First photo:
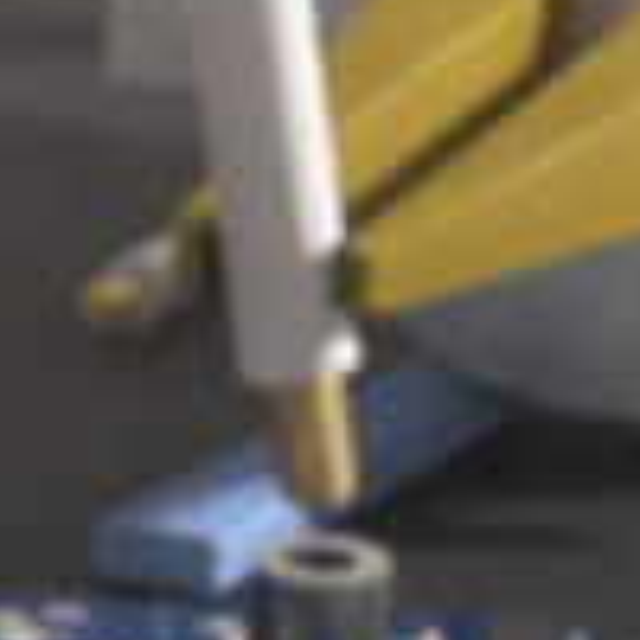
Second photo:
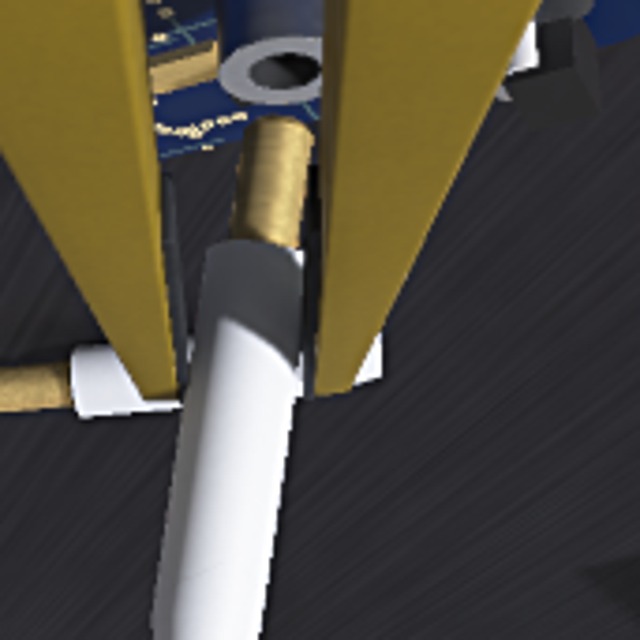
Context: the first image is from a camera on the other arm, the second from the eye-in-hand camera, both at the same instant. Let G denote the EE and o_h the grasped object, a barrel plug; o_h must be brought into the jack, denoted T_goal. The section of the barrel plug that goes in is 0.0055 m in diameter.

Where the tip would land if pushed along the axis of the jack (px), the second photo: (277, 71)
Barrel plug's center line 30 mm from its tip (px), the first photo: (263, 120)
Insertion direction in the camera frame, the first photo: [-0.02, 0.94, 0.35]
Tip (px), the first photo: (317, 501)
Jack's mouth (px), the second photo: (284, 71)
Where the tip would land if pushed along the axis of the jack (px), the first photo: (313, 558)
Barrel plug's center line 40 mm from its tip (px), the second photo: (206, 617)
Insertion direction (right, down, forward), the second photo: [-0.01, -0.98, 0.17]
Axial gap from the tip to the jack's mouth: 4.5 mm
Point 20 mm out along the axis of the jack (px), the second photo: (293, 307)
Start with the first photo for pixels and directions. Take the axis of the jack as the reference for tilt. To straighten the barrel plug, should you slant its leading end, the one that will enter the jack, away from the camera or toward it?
toward
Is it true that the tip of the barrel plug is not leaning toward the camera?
Yes
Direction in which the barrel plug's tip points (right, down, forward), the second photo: [0.15, -0.99, 0.06]
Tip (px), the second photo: (279, 124)
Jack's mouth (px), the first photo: (320, 559)
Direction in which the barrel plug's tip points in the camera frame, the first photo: [0.18, 0.92, 0.36]
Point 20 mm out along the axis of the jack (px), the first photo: (339, 306)
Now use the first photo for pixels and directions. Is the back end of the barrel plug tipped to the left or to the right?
left
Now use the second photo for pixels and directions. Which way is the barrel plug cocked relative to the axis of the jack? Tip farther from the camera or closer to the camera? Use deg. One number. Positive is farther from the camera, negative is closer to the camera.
-5.4
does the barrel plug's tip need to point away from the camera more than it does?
yes
